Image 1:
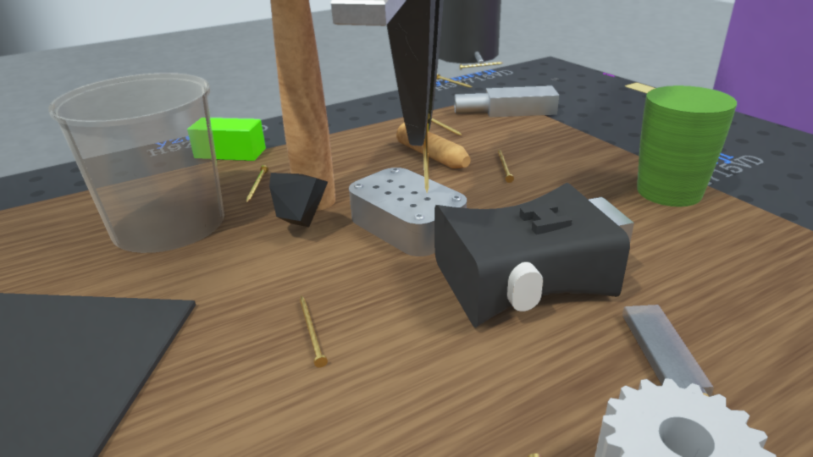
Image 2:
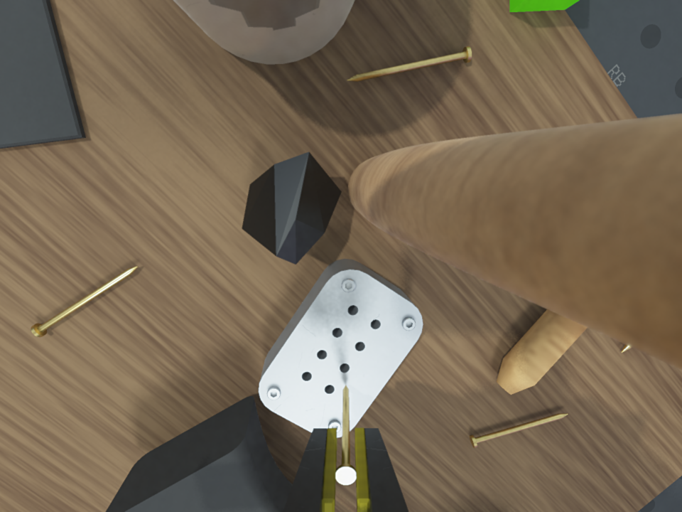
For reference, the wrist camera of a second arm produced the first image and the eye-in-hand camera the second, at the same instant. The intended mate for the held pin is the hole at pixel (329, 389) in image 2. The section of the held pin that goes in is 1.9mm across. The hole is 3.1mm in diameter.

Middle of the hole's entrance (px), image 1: [427, 198]
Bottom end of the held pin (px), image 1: [427, 193]
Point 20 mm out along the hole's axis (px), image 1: [426, 155]
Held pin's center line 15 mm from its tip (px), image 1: [426, 162]
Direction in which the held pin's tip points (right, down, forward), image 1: [0.04, 0.80, 0.60]
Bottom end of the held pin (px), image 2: [345, 385]
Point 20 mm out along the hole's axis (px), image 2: [333, 430]
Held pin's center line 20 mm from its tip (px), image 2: [345, 426]
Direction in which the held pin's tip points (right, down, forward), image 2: [0.00, -0.21, 0.98]
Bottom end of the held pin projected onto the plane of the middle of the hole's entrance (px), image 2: [345, 385]
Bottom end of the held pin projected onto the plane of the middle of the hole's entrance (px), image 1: [427, 193]
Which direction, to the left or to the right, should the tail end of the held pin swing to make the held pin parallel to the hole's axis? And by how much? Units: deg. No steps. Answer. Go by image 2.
6° right
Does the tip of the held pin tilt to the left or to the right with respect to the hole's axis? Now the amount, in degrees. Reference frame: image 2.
6° right
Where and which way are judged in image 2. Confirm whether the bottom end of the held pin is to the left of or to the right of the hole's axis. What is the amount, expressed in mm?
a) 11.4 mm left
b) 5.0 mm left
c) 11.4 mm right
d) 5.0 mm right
d
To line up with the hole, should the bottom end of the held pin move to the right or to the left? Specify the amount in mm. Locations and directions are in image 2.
5.0 mm left
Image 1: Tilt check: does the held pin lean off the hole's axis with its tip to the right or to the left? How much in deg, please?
1° right
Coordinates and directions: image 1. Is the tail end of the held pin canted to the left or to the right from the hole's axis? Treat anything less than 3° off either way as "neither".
neither
